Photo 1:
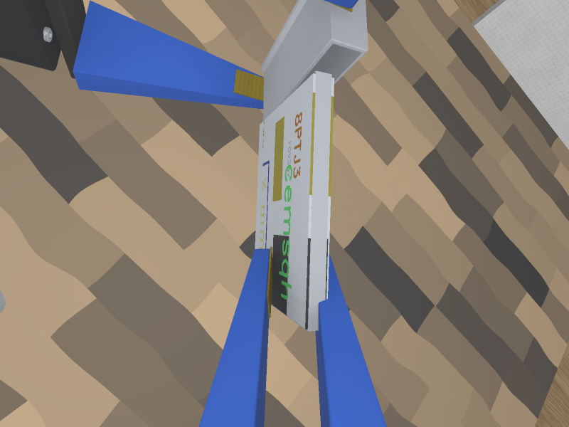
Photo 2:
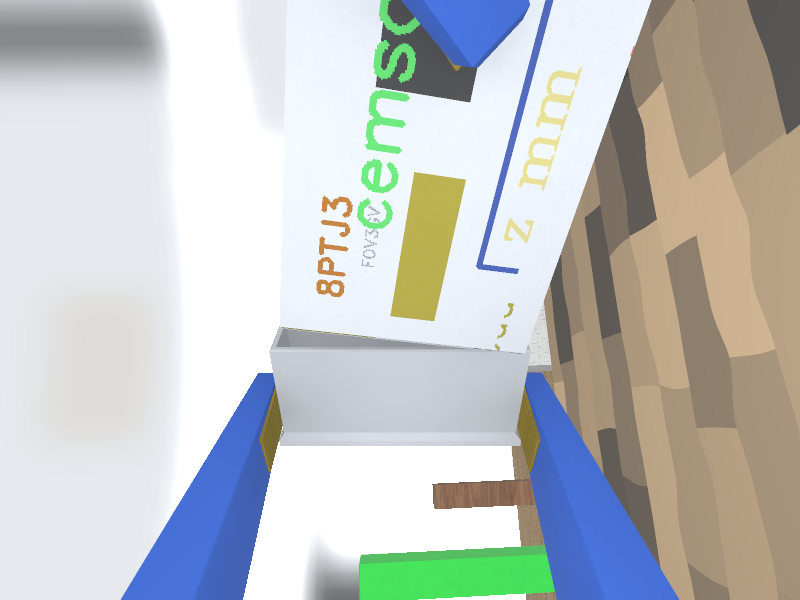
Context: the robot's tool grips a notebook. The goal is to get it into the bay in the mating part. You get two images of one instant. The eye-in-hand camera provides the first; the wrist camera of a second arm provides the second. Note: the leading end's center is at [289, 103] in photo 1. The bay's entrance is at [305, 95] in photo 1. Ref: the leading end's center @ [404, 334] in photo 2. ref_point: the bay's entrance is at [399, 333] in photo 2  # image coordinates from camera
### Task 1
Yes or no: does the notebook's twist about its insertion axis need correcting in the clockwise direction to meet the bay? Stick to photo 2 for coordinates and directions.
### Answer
Yes

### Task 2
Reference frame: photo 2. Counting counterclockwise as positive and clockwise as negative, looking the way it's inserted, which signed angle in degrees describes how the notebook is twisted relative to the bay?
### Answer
2°

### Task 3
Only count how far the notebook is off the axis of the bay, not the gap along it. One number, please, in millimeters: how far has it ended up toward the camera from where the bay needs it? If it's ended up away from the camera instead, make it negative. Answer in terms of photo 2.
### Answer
+7 mm

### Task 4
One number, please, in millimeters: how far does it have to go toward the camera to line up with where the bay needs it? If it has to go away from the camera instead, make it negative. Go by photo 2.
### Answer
-7 mm

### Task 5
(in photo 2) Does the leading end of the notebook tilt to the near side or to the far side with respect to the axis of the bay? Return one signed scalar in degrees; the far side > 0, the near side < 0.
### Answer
-1

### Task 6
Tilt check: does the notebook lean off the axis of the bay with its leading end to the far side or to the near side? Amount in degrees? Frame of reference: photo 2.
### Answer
1° to the near side

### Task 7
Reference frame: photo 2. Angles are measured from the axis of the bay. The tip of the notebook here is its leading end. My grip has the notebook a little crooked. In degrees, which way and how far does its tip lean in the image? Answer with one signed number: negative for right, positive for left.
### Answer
9°

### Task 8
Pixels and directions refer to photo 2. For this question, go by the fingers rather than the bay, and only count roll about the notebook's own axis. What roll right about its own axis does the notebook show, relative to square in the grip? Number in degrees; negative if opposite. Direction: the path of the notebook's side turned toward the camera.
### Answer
-23

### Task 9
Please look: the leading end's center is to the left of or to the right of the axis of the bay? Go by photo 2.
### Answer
Right

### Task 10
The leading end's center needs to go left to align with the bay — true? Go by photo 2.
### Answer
Yes
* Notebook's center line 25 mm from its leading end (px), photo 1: [287, 160]
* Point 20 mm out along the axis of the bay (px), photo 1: [306, 138]
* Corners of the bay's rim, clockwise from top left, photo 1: [332, 43], [362, 52], [288, 128], [267, 124]
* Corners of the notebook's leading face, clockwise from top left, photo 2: [286, 315], [514, 340], [520, 354], [282, 328]
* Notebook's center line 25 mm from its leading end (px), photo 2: [420, 246]
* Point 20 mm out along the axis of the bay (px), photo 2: [399, 269]
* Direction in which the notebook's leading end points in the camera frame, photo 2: [-0.15, 0.86, 0.49]
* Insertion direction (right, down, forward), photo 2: [0.00, 0.85, 0.52]
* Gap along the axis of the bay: 5 mm
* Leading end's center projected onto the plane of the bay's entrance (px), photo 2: [404, 349]
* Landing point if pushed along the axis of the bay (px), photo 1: [289, 93]
